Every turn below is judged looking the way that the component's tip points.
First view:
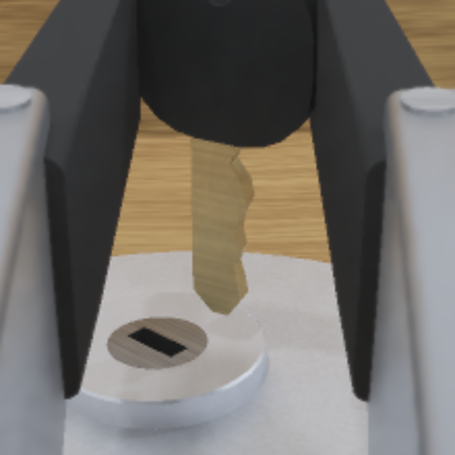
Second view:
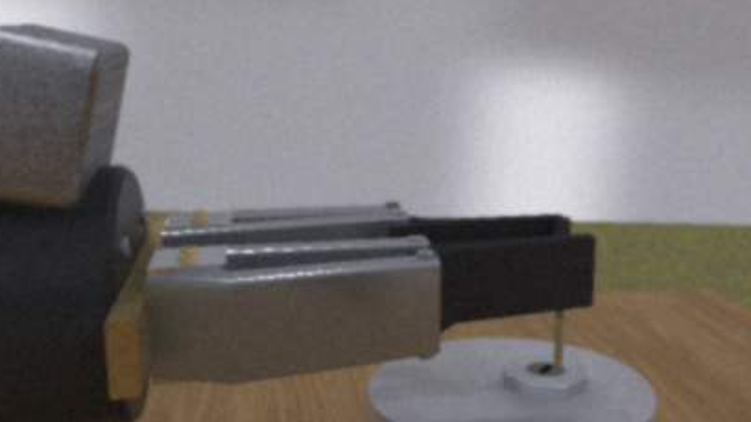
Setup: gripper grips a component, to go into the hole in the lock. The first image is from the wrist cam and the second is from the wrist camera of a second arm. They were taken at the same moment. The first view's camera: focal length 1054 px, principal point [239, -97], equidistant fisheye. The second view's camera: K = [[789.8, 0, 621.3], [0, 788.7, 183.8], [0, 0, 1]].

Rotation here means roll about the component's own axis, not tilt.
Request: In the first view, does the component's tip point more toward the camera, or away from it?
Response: away

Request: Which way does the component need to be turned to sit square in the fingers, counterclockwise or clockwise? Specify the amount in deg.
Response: counterclockwise, 25°

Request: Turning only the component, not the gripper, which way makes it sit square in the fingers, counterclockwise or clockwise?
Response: counterclockwise
